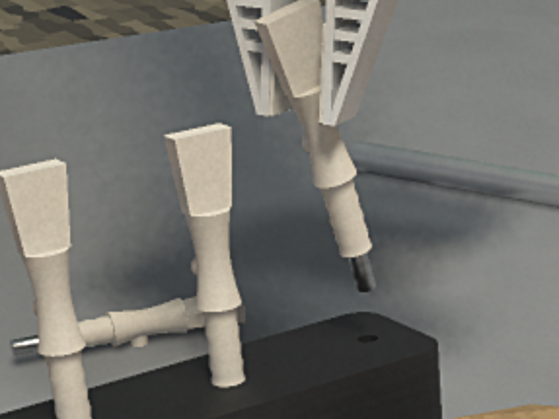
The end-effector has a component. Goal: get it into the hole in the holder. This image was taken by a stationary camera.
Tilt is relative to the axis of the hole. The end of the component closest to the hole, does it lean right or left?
It leans right.
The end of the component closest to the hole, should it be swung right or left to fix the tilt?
It should be swung left.
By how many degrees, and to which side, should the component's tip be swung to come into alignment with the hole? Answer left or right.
10.6 degrees, left
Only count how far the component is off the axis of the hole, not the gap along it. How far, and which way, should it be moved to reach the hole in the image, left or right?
0.6 mm left
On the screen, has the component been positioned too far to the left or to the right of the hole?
It has been positioned too far to the right.
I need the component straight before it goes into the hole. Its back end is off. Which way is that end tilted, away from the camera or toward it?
Toward the camera.
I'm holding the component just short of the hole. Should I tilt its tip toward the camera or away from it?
Toward the camera.
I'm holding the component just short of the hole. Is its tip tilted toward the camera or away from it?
Away from the camera.
